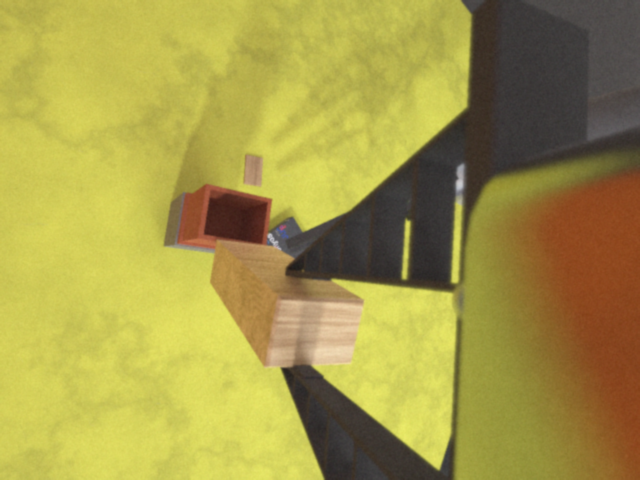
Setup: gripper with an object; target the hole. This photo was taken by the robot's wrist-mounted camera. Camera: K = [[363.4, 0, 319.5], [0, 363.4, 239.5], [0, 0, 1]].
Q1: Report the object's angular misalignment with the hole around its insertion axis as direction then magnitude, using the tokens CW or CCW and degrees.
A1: CCW 2
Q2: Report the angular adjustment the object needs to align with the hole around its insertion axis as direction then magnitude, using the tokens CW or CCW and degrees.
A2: CW 2
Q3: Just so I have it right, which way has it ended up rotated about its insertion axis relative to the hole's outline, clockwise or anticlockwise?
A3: Anticlockwise
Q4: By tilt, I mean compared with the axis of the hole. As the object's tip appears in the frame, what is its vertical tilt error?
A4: Tip tilted up
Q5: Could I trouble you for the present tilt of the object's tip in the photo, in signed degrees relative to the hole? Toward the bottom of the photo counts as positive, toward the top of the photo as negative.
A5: -12°
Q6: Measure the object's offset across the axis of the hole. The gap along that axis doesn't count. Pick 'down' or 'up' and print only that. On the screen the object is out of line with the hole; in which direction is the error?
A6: down
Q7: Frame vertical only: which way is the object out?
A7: Toward the bottom
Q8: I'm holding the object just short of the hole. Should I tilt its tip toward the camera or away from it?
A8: Toward the camera.
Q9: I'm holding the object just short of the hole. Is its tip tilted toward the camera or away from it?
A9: Away from the camera.
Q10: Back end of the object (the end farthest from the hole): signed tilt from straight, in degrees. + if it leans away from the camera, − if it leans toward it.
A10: -4°
